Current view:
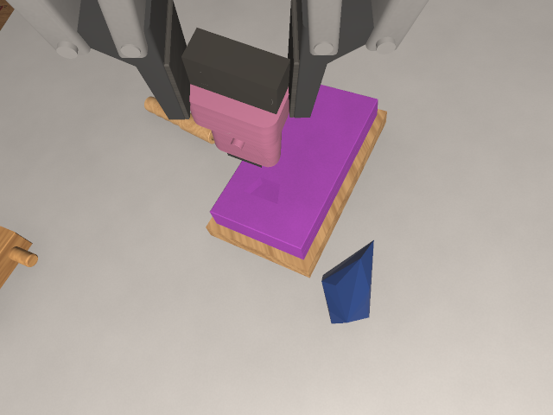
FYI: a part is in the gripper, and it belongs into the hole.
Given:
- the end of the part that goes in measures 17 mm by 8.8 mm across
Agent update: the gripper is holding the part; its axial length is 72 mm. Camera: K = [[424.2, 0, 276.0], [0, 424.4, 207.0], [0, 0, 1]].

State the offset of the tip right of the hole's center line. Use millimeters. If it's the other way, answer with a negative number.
-2.0

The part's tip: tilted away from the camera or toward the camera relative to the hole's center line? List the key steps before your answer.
If it were straight, the part would be seen about 39° from end-on
It's seen about 24° from end-on
Its top leans 39 - 24 = 15° toward the camera, so its tip points away from the camera
Answer: Away

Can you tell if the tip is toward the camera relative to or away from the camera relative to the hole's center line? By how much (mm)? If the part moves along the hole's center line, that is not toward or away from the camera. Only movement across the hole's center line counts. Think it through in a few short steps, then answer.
Tip at (248, 153), hole at (265, 188)
Gap along the axis ≈ 22.7 mm
Pushed straight in, it lands at (257, 180)
Its miss has a component of 10.6 px away from the camera
Scale that way ≈ 1.64 px/mm
Offset = 10.6 / 1.64 = 6.5 mm
Answer: Away, 6.5 mm

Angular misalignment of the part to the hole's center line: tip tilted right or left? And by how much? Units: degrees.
Left, 5°

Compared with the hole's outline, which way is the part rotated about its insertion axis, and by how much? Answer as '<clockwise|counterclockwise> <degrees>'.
counterclockwise 5

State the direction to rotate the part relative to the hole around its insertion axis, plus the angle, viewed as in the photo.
clockwise, 5°
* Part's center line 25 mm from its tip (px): (245, 129)
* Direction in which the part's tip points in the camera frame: [-0.01, 0.28, 0.96]
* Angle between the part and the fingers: 0°
